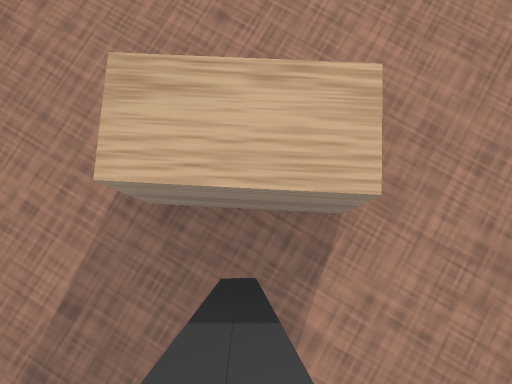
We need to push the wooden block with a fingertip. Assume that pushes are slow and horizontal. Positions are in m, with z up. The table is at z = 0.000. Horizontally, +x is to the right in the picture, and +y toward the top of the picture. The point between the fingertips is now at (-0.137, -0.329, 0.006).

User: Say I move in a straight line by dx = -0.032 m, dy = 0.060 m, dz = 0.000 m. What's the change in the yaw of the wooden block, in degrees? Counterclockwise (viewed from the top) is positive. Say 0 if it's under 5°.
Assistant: -34
